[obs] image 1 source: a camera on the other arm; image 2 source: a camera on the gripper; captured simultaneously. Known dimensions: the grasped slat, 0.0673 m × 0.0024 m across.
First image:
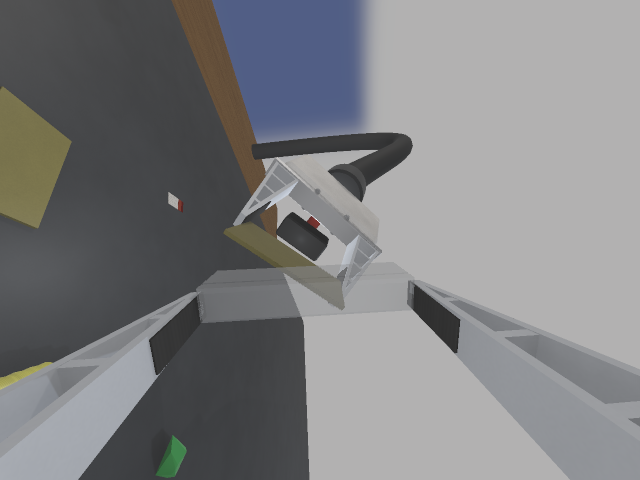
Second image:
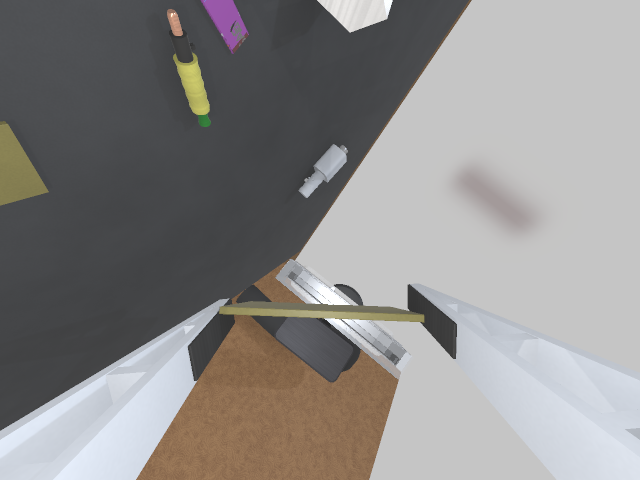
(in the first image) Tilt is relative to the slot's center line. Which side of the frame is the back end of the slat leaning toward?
Right
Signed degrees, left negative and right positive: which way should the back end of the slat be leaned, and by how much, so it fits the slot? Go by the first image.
-5°
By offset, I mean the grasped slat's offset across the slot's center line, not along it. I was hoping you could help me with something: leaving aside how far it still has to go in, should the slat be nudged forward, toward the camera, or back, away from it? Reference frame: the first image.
back
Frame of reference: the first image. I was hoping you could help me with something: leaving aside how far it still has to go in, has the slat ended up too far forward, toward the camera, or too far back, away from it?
forward
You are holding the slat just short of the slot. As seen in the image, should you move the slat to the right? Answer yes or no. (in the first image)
Yes
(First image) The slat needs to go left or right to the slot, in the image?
Right
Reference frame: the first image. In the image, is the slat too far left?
Yes
